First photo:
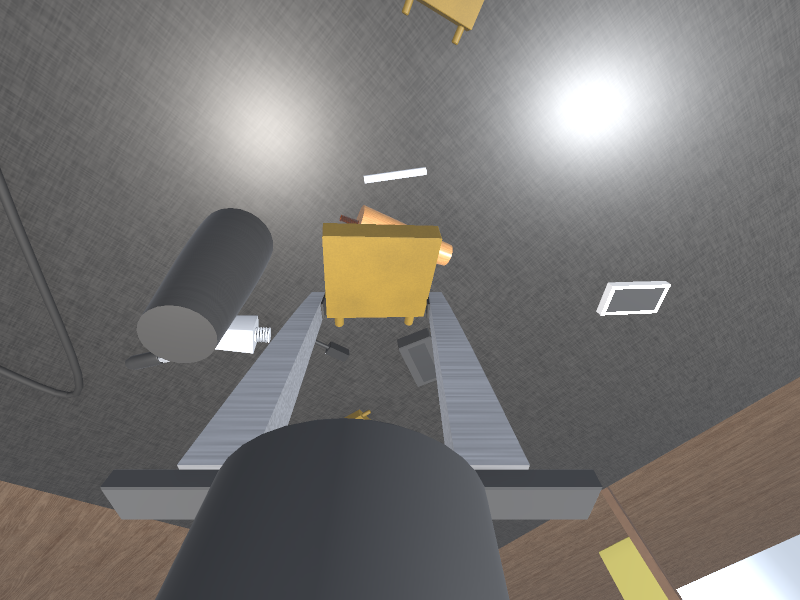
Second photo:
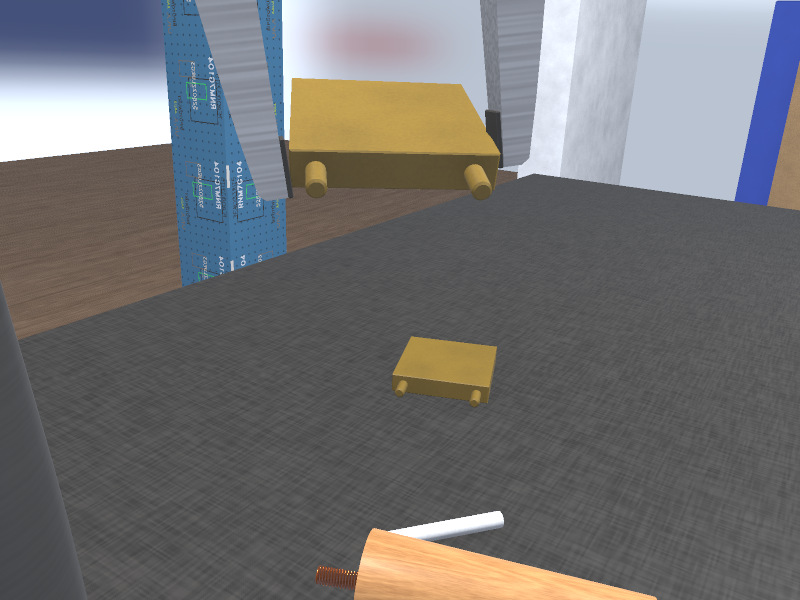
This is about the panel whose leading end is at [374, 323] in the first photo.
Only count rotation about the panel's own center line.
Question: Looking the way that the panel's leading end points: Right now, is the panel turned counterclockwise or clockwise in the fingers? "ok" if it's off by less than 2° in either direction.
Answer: counterclockwise
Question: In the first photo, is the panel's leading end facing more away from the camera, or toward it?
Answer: away
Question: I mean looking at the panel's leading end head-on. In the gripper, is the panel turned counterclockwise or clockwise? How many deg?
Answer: clockwise, 7°
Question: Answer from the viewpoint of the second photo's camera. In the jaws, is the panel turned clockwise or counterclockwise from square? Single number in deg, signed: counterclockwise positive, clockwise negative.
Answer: -7
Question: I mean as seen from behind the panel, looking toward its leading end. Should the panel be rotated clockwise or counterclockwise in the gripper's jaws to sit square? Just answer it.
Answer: clockwise
